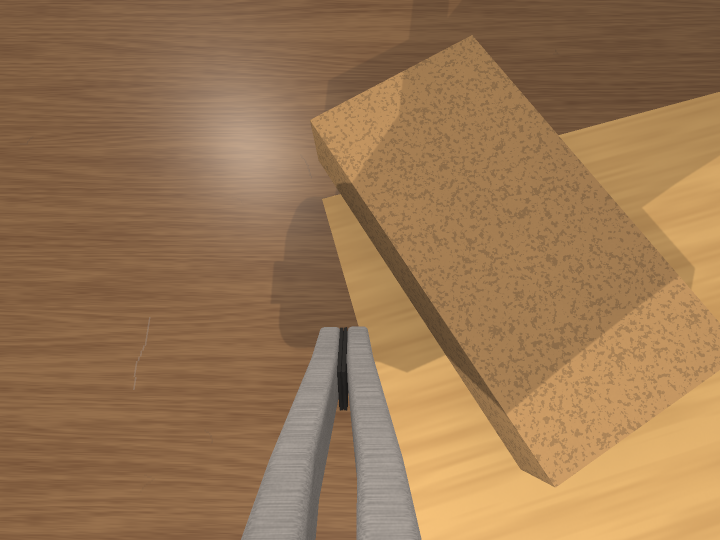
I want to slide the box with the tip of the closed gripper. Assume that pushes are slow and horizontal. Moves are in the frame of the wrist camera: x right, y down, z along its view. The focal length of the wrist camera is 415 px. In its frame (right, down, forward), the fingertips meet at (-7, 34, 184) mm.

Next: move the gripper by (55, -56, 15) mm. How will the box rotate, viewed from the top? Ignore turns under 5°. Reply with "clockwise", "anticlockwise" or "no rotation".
clockwise
